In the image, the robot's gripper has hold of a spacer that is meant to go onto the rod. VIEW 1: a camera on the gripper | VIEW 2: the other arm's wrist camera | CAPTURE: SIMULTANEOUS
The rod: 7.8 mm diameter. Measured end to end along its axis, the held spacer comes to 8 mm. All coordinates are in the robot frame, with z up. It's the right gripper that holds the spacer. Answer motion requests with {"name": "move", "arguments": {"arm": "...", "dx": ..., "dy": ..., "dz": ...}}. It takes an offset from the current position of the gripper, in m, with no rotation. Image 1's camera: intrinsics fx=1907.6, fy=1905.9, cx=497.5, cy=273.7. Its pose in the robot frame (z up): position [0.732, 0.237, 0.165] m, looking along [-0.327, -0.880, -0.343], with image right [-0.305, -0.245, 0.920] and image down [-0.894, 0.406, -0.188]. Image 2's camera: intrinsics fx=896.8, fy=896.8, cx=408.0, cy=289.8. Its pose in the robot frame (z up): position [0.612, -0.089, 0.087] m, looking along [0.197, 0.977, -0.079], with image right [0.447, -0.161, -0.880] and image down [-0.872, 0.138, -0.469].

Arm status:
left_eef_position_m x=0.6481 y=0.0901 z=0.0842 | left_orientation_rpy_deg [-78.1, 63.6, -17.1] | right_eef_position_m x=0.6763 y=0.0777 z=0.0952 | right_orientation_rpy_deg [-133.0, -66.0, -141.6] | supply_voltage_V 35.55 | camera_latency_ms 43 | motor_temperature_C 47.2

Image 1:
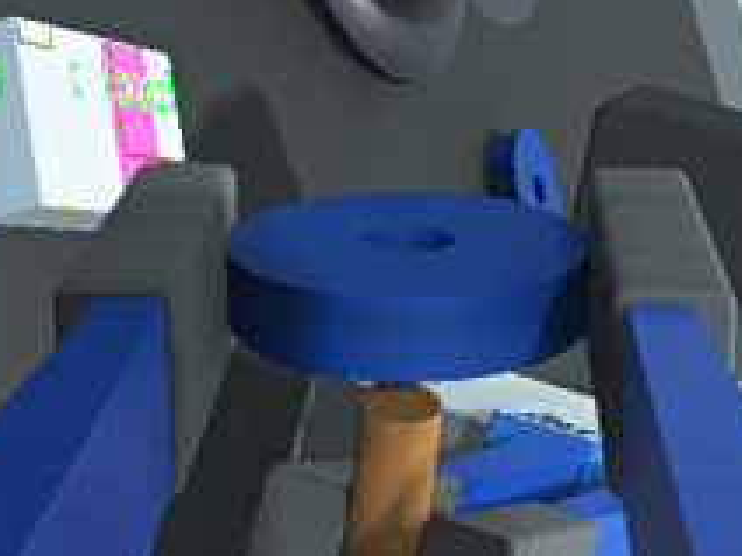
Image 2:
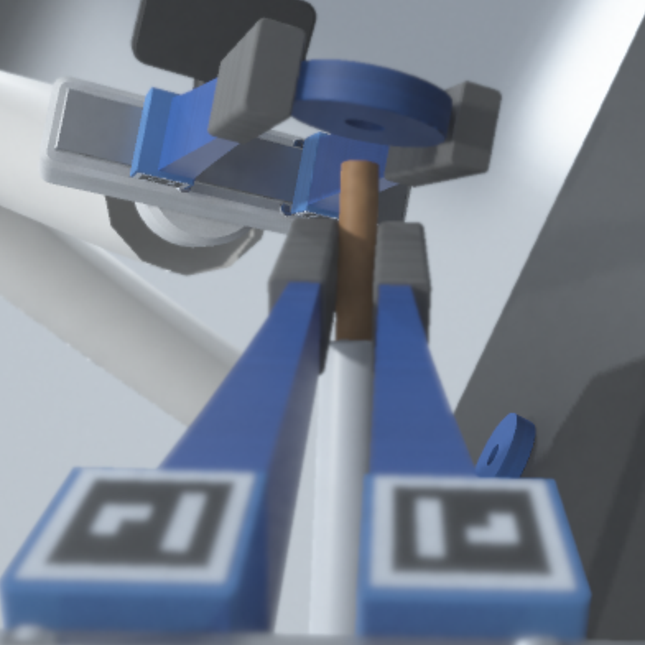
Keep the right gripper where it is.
{"name": "move", "arguments": {"arm": "right", "dx": 0.0000, "dy": 0.0000, "dz": 0.0000}}

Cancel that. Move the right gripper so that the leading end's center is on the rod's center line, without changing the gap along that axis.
{"name": "move", "arguments": {"arm": "right", "dx": -0.0002, "dy": 0.0013, "dz": 0.0004}}
